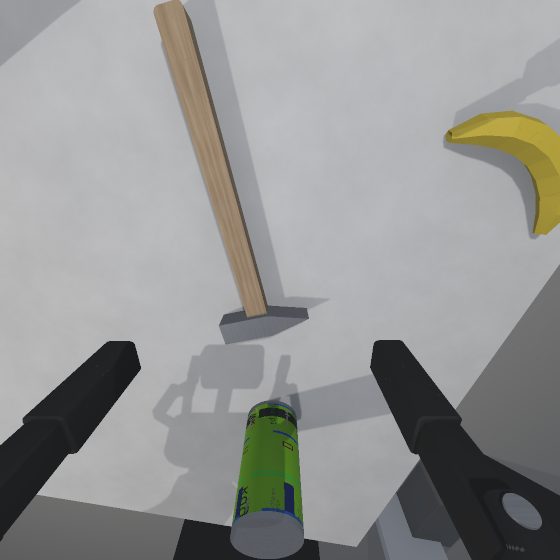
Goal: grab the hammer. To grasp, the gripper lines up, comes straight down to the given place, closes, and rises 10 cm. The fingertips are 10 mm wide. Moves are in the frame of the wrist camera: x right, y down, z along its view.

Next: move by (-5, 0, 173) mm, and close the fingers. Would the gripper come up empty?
No.

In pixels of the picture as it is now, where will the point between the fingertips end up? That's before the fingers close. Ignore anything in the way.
(266, 305)

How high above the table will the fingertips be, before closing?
11 mm

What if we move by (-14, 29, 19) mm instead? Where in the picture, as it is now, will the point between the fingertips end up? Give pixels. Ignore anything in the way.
(227, 409)

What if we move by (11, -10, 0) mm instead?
(285, 326)
